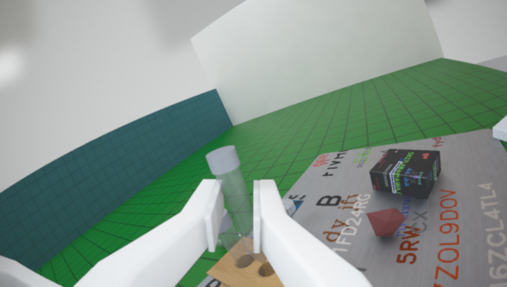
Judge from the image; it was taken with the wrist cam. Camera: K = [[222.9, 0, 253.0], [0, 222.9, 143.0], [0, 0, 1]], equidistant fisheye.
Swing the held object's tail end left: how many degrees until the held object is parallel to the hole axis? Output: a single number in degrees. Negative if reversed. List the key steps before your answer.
Lower end at (263, 261)
50 mm back along its center line: (232, 184)
If it were straight, that would be at (220, 187)
The difference has a component of 11.8 px right
At about 2.21 px/mm, that's 11.8 / 2.21 = 5.3 mm
Its tail end leans asin(5.3 / 50) = 6° that way, so its lower end points left
Final answer: 6
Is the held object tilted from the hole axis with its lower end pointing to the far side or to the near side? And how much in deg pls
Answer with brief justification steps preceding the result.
Lower end at (263, 261)
50 mm back along its center line: (232, 184)
If it were straight, that would be at (220, 187)
The difference has a component of 1.7 px to the near side
At about 0.74 px/mm, that's 1.7 / 0.74 = 2.3 mm
Its tail end leans asin(2.3 / 50) = 3° that way, so its lower end points to the far side
Final answer: far side, 3°
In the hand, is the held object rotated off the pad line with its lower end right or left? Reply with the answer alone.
right
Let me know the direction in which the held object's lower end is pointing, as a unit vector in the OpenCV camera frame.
[0.30, 0.92, 0.24]
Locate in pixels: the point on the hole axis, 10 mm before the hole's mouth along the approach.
(260, 256)
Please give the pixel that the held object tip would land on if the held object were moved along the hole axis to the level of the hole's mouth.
(267, 267)
